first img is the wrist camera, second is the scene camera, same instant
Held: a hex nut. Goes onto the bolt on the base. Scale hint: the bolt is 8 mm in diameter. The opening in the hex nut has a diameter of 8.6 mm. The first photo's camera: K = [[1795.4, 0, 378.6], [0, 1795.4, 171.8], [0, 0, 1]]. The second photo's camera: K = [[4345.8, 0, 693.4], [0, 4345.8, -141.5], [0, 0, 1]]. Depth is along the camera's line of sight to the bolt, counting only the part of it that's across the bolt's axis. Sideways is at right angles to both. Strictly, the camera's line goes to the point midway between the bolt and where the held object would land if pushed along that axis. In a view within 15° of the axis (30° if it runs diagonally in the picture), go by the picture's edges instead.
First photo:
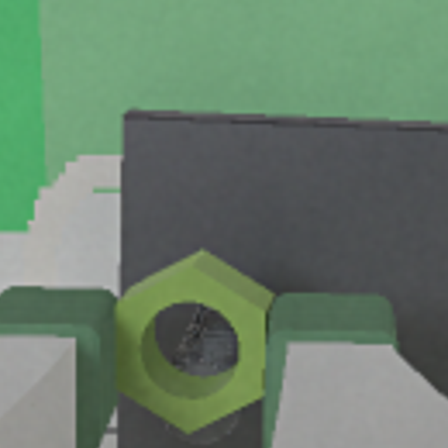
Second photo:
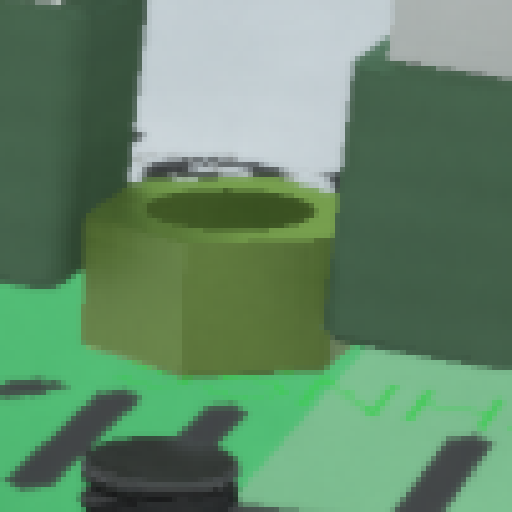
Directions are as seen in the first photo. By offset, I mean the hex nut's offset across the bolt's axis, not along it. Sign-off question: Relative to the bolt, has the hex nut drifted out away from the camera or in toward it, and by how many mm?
In toward the camera, 8 mm
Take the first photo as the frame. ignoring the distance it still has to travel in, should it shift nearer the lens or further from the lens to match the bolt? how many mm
further from the lens, 8 mm
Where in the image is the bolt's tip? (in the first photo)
[199, 404]
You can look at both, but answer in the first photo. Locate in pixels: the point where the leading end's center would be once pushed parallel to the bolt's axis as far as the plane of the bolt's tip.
[206, 319]
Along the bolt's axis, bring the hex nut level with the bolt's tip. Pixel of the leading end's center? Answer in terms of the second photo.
[222, 416]
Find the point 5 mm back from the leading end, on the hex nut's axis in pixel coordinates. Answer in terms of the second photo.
[230, 244]
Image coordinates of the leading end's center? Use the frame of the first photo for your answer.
[202, 330]
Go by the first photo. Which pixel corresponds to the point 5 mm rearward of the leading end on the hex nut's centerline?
[193, 345]
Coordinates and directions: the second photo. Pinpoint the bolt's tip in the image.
[161, 458]
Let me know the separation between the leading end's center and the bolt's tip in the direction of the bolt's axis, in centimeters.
0.4 cm
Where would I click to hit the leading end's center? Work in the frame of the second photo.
[227, 340]
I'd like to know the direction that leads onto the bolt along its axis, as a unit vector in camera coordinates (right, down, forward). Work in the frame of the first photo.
[0.01, -0.16, 0.99]
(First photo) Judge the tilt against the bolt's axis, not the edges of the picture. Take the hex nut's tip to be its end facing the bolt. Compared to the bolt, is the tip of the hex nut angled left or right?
Right.
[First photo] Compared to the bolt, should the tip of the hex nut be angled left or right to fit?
Left.
